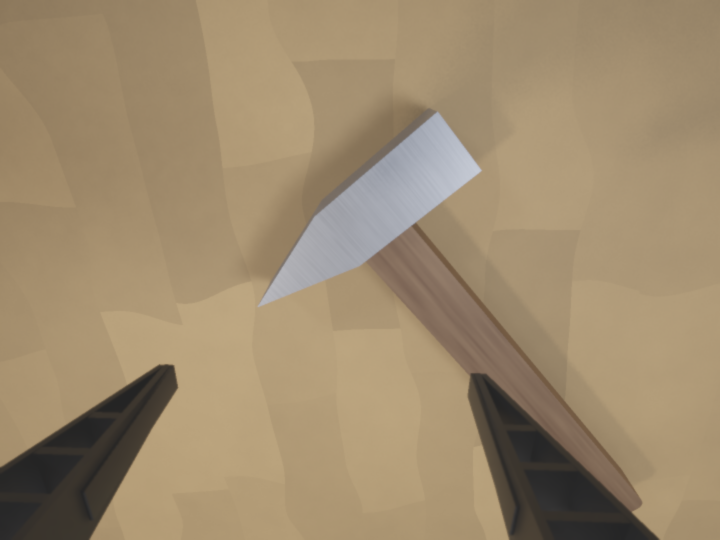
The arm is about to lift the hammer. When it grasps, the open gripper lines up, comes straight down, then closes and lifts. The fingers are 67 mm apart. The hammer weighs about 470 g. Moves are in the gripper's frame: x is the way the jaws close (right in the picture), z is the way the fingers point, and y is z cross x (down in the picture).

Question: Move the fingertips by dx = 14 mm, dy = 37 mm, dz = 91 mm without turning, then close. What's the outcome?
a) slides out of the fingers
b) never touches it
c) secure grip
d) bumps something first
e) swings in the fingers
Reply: d
